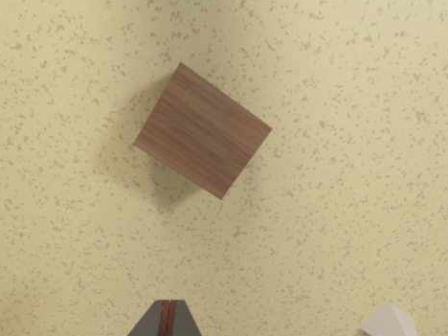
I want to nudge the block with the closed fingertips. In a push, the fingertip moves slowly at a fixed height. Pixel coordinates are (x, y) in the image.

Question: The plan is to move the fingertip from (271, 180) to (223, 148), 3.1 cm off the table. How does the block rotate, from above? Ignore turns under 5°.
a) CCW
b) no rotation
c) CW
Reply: b
